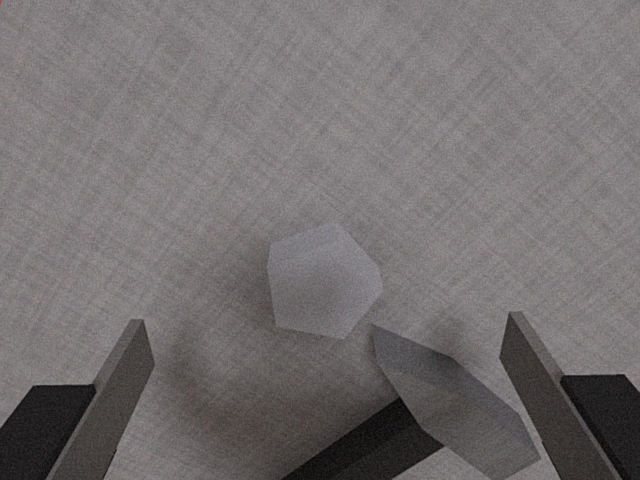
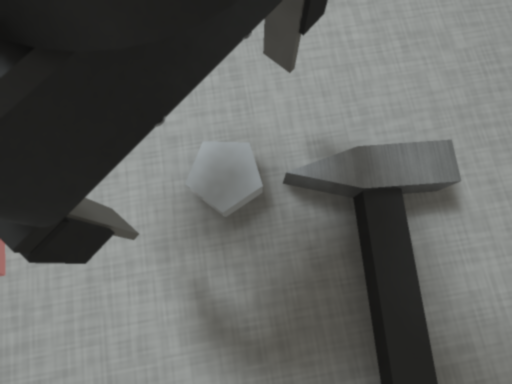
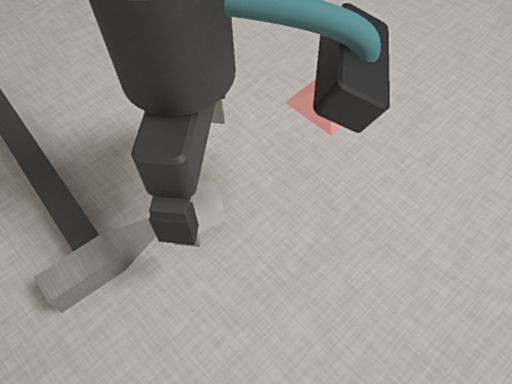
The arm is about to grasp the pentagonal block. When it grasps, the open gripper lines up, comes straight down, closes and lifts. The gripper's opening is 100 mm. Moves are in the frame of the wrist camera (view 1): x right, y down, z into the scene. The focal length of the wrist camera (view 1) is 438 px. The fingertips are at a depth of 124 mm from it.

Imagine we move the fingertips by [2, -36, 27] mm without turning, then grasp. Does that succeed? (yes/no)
no

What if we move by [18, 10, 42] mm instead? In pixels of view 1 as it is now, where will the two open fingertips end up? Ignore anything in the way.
[241, 341] and [504, 336]
